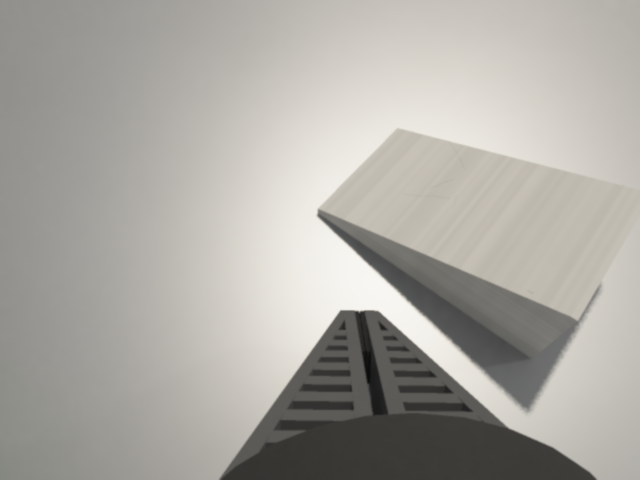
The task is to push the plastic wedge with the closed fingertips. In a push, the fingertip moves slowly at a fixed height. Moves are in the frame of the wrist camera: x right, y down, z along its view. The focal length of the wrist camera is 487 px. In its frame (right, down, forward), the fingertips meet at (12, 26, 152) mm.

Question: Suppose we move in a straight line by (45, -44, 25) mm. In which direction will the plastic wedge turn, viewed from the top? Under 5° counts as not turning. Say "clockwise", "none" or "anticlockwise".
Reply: clockwise
